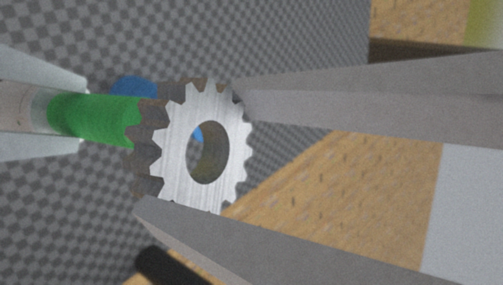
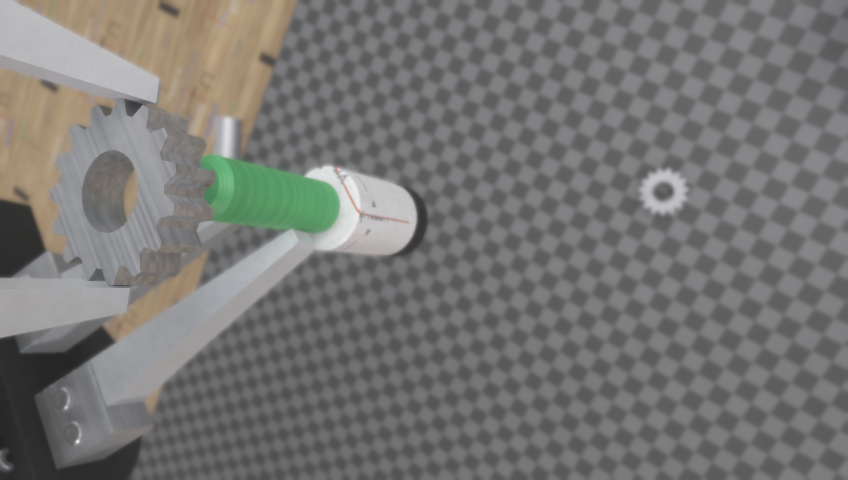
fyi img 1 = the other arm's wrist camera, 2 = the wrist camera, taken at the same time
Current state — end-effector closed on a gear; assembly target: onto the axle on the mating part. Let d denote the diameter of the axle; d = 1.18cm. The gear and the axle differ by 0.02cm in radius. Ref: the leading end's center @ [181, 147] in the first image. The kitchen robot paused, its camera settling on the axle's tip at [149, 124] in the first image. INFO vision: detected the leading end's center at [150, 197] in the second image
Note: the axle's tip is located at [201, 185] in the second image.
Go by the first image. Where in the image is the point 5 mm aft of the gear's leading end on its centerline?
[200, 150]
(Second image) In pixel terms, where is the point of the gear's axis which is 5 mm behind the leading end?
[122, 193]
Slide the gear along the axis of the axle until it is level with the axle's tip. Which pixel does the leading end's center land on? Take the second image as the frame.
[206, 205]
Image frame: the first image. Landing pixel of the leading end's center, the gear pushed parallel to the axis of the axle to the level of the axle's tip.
[144, 141]
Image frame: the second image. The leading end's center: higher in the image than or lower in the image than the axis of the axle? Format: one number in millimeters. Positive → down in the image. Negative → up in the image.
3
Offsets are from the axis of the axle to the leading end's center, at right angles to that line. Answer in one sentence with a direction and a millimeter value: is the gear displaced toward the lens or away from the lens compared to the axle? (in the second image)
It is displaced 2 mm toward the lens.
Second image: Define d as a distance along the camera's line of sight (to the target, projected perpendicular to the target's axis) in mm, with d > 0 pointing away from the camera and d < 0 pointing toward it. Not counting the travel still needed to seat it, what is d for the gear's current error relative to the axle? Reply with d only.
-2
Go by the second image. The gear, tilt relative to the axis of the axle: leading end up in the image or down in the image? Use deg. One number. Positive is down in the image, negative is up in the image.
0.0
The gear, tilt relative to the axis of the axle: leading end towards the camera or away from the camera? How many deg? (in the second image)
0.0°
